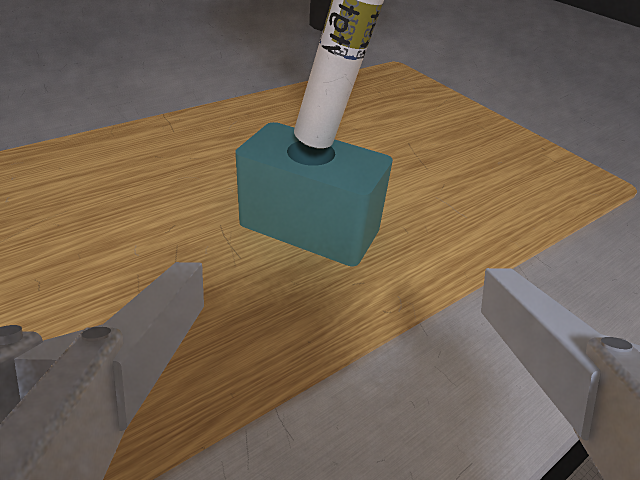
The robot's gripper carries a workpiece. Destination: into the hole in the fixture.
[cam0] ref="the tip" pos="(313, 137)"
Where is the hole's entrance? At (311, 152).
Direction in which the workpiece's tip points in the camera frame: [-0.28, 0.71, 0.64]
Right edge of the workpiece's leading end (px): (330, 142)
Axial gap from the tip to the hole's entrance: 5 mm
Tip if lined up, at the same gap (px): (311, 143)
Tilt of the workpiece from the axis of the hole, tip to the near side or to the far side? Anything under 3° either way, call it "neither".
neither
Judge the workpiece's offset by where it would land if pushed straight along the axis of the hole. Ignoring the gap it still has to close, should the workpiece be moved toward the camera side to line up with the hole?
Yes
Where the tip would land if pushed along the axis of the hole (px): (312, 146)
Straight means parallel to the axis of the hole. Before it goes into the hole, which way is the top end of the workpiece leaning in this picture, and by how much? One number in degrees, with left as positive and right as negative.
-13°
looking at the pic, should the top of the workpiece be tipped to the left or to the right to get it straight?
left
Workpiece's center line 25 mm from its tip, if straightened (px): (316, 93)
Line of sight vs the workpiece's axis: 61°
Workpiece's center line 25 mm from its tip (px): (327, 95)
